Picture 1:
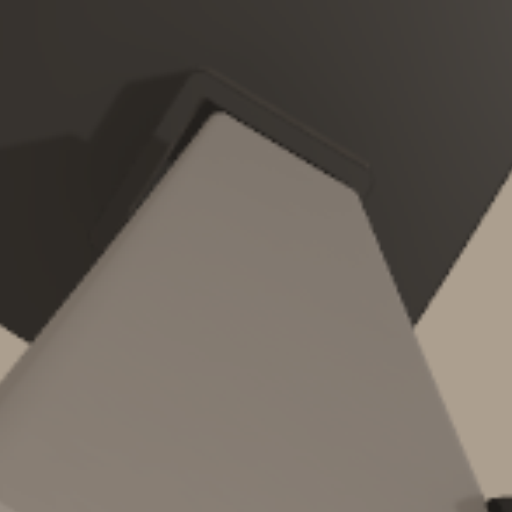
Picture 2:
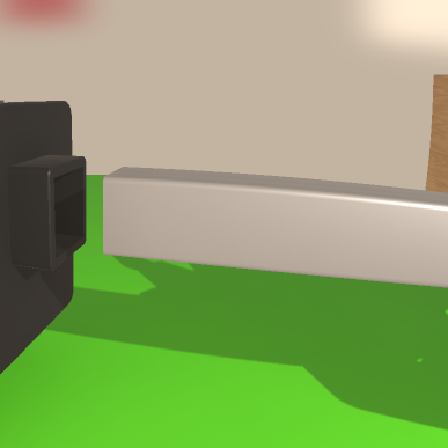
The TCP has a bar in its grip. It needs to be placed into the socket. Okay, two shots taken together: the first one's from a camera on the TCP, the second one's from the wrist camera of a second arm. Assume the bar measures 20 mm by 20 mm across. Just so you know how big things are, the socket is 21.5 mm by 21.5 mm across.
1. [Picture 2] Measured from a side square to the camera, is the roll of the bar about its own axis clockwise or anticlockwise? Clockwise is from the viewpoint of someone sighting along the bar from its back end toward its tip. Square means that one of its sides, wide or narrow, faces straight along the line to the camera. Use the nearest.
Anticlockwise
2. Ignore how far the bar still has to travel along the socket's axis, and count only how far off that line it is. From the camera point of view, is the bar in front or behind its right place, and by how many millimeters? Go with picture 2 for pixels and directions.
In front, 2 mm
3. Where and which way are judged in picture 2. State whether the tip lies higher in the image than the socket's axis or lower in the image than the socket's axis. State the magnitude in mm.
Higher, 1 mm
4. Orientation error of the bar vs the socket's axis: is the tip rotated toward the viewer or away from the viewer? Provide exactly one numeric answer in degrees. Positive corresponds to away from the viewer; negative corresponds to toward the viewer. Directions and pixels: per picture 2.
0
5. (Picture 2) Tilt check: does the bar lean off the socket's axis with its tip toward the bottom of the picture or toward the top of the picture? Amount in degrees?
Down, 1 degree
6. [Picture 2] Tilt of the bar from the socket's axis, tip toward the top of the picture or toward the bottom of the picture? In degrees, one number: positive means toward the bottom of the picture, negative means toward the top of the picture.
1
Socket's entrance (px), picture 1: x=230, y=211
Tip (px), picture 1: x=244, y=224
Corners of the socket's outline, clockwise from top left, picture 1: x=201, y=95, x=348, y=183, x=258, y=325, x=112, y=236
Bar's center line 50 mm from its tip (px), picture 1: x=225, y=314
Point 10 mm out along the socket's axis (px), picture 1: x=226, y=222
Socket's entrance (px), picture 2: x=70, y=210
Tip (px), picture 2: x=114, y=208
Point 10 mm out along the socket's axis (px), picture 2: x=104, y=212
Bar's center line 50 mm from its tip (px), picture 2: x=305, y=223
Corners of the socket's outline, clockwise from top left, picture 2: x=54, y=178, x=83, y=166, x=83, y=236, x=55, y=258
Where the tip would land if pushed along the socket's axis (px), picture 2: x=68, y=204
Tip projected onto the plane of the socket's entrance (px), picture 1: x=248, y=209
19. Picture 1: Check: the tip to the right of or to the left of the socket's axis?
Right
